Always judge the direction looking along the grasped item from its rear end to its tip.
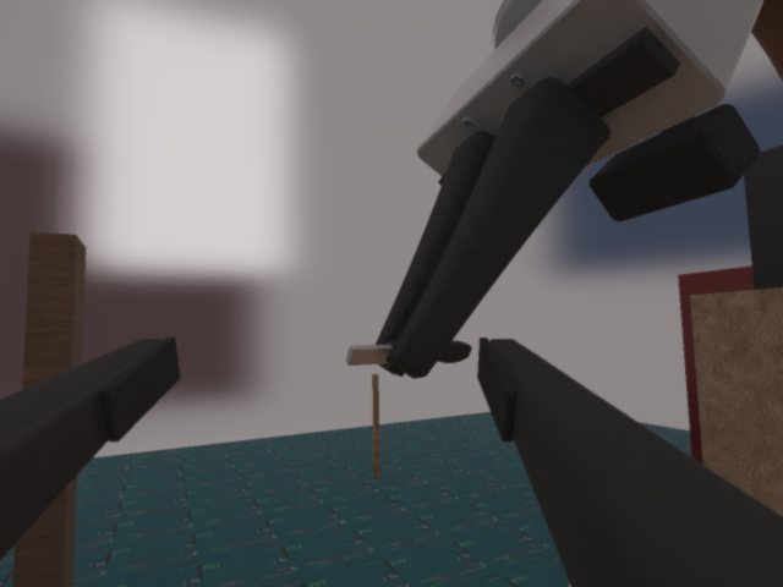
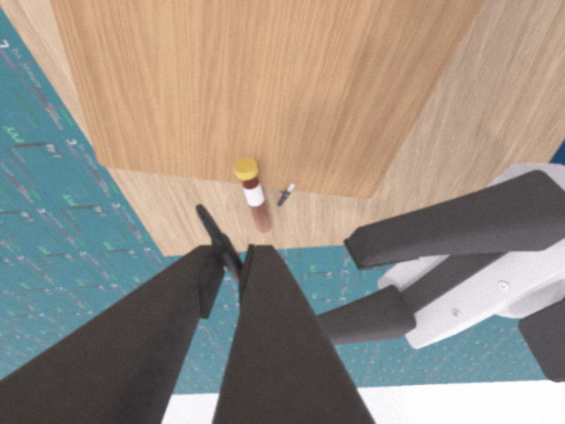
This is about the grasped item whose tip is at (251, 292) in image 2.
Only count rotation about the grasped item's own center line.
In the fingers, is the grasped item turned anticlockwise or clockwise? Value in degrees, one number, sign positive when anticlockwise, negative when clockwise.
31
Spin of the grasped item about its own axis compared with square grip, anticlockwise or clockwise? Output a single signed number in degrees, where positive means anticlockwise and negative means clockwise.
31
